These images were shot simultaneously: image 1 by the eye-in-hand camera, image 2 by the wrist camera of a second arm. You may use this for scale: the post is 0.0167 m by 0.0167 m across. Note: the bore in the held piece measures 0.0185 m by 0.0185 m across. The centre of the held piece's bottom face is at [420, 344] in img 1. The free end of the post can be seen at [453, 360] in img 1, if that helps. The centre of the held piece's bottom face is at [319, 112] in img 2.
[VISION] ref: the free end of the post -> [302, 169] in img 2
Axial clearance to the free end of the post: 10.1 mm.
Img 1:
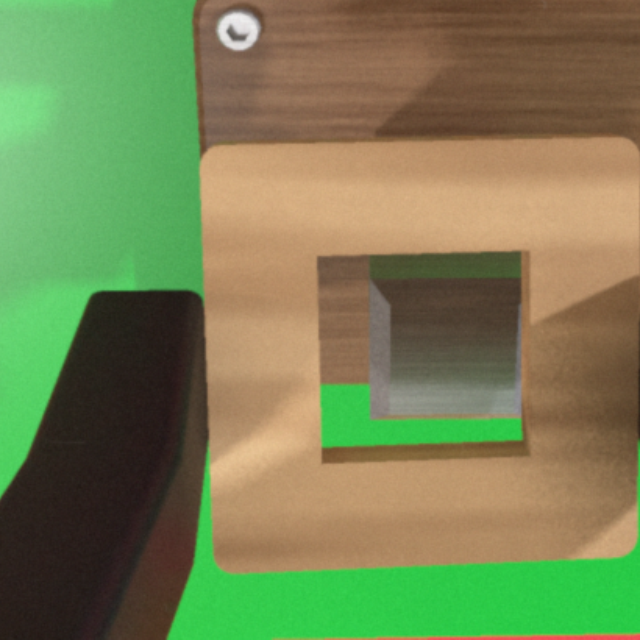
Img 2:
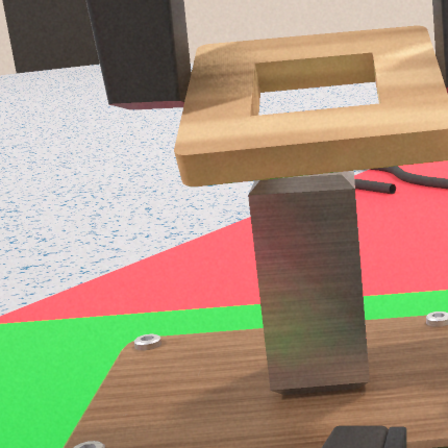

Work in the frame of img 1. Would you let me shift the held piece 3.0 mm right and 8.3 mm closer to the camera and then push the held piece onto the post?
Not yet. That move goes the wrong way. Tilt the held piece's back end 4.2° left and 18.2° farther from the camera, pivoting on its leading end. Move the held piece 3.0 mm right and 8.3 mm farther from the camera. Then push it straight on.
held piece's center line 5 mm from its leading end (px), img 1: [425, 357]
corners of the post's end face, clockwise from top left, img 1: [390, 306], [519, 305], [513, 413], [389, 414]
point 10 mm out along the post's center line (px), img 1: [459, 417]
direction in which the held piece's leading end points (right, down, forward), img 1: [-0.08, -0.13, 0.99]
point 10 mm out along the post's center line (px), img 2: [297, 108]
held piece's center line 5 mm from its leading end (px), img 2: [315, 82]
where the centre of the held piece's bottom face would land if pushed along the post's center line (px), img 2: [325, 177]
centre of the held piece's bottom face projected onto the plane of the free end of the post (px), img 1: [416, 290]
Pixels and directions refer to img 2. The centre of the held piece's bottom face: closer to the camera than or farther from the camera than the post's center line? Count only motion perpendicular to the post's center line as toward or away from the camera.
closer
